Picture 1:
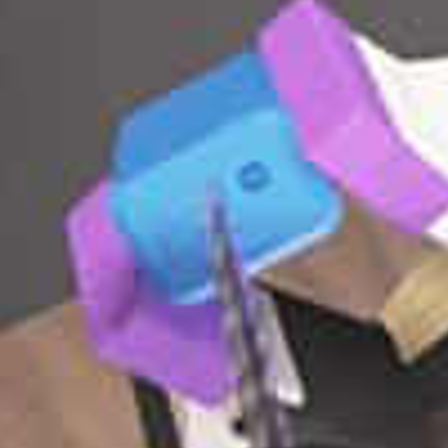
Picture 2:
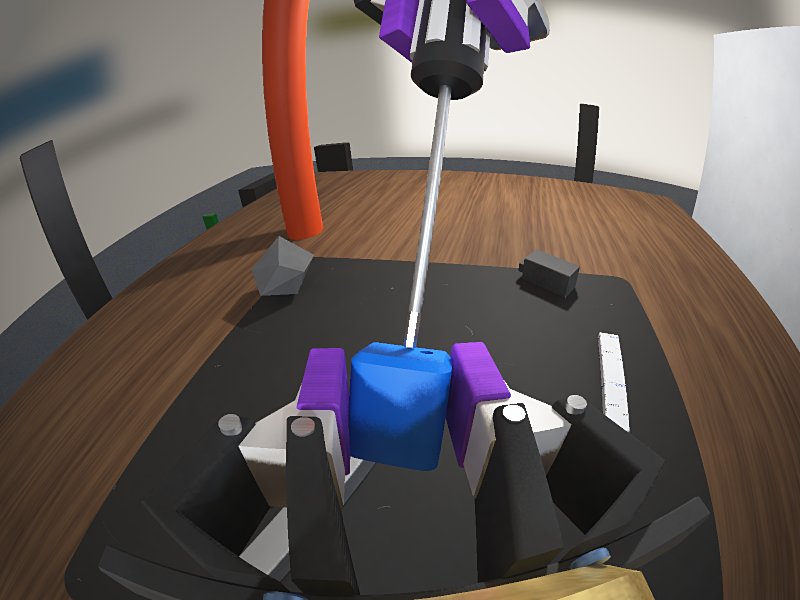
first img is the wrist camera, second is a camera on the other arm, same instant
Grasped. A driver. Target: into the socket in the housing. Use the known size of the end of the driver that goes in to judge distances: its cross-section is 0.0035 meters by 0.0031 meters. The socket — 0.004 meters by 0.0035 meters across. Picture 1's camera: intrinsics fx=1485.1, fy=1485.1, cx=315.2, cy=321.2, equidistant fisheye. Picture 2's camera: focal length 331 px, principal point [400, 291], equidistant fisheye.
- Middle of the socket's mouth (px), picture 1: [254, 177]
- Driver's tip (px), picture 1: [211, 189]
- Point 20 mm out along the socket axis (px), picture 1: [260, 241]
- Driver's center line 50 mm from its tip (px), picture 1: [257, 390]
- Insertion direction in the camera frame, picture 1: [-0.07, -0.43, 0.90]
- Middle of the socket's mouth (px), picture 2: [426, 352]
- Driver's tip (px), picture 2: [409, 347]
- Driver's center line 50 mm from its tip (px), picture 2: [435, 164]
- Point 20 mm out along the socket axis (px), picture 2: [434, 277]
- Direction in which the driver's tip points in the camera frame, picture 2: [-0.14, 0.98, 0.10]
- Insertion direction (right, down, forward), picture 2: [-0.09, 0.99, 0.05]
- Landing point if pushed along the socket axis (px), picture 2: [409, 348]
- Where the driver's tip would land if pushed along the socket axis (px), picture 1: [211, 187]
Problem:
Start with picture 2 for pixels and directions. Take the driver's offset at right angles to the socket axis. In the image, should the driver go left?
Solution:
No
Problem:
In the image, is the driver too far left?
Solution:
Yes
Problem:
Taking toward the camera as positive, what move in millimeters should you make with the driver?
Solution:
2 mm
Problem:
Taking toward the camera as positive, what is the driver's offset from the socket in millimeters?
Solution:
-2 mm
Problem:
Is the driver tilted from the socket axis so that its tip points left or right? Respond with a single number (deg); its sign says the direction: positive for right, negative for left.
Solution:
-3
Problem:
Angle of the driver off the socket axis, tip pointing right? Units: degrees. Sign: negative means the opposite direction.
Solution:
-3
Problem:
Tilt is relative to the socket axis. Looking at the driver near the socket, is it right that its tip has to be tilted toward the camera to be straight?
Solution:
Yes
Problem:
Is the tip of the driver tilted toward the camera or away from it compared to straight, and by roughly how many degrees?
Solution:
Away from the camera, 3°
